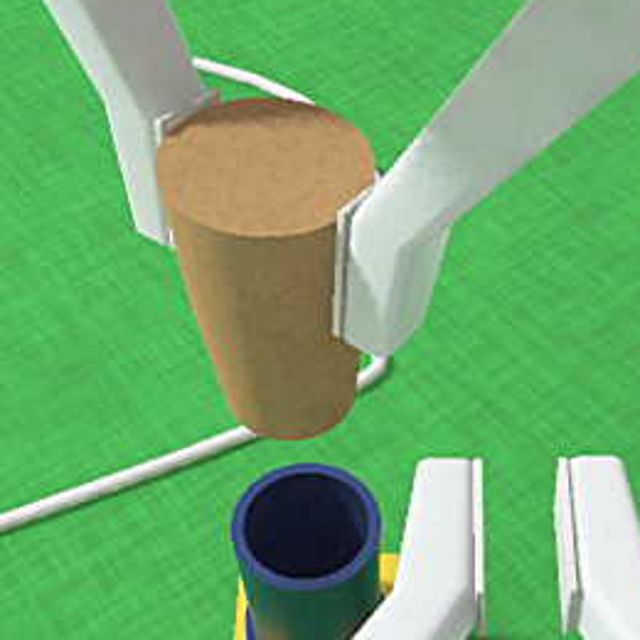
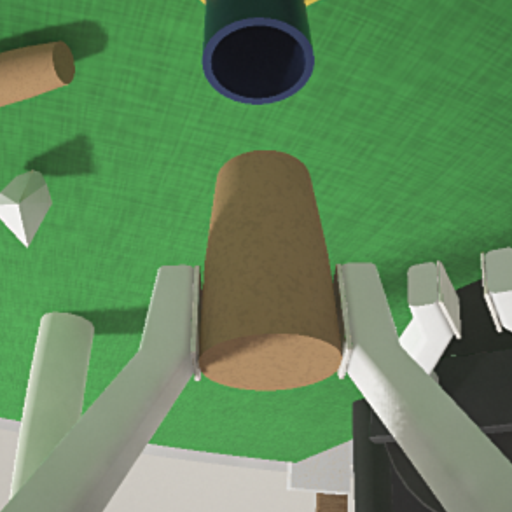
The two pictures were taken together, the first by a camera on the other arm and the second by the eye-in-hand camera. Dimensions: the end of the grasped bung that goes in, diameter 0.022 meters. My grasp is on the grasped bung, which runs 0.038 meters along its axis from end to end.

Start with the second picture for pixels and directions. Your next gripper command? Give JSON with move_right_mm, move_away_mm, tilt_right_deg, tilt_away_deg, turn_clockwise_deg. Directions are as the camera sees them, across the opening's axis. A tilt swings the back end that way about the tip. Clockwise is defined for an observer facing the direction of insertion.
{"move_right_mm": 0.1, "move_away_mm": 0.0, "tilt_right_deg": 0, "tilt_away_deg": 0, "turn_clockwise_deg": 0}

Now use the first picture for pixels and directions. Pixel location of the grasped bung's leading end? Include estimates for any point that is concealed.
(291, 389)

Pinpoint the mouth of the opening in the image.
(306, 523)

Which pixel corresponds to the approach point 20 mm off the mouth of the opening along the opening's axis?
(299, 459)

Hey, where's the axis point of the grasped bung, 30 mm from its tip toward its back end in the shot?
(273, 224)

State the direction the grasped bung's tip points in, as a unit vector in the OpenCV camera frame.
[-0.10, 0.53, 0.84]

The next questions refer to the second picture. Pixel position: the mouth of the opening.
(258, 63)

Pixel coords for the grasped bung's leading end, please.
(263, 182)

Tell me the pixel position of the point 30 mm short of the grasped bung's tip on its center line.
(268, 319)

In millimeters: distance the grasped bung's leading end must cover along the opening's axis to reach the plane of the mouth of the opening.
37.6 mm

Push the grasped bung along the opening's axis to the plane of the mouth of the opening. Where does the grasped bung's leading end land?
(258, 63)

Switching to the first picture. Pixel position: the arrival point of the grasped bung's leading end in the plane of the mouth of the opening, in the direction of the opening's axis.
(306, 523)
